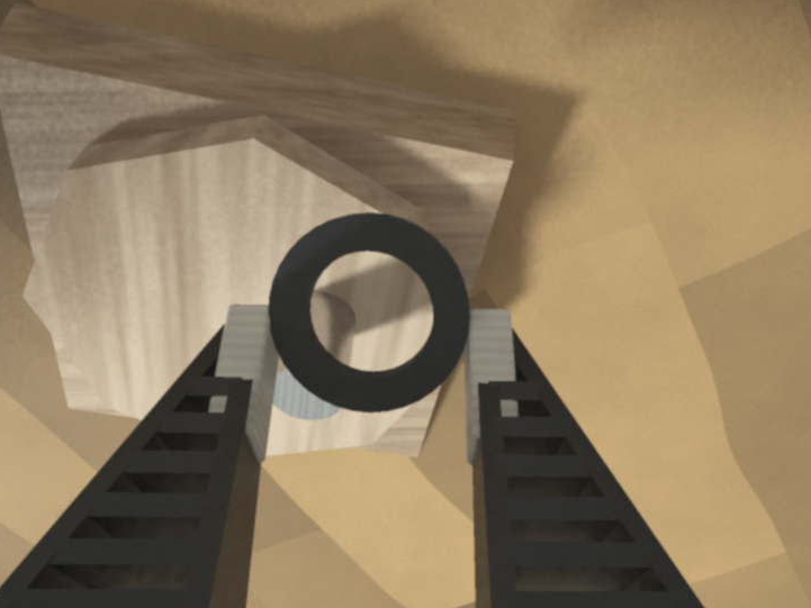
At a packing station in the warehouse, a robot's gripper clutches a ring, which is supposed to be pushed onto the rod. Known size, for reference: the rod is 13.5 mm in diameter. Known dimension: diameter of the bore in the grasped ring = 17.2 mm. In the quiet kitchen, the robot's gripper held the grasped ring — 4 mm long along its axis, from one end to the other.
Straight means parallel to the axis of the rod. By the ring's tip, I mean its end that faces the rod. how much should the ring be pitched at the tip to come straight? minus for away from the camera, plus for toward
+30°
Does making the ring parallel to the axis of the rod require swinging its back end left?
No
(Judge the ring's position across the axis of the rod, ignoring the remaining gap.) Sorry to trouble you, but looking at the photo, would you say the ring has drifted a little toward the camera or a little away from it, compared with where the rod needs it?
toward
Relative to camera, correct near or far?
Far
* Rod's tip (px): [306, 395]
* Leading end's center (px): [372, 311]
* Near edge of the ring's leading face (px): [395, 215]
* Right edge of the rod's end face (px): [345, 400]
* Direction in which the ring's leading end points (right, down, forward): [0.02, -0.23, 0.97]
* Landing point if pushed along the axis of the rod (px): [376, 274]
